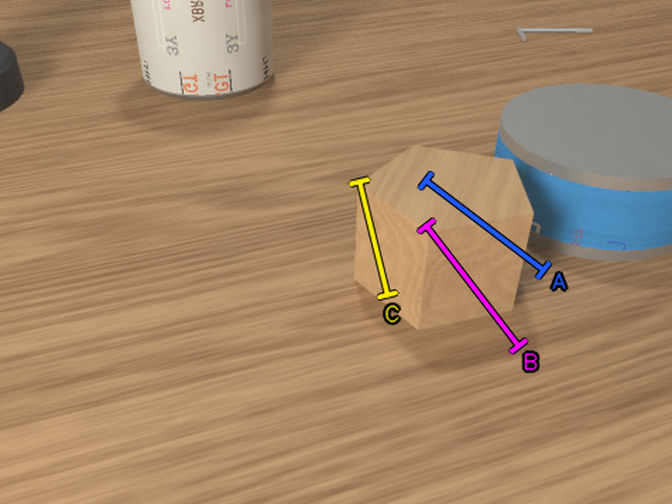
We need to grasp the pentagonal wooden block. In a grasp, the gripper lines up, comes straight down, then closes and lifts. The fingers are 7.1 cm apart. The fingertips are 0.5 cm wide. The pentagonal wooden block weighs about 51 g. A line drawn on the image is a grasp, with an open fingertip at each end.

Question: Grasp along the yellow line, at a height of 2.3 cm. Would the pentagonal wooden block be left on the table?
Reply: Yes
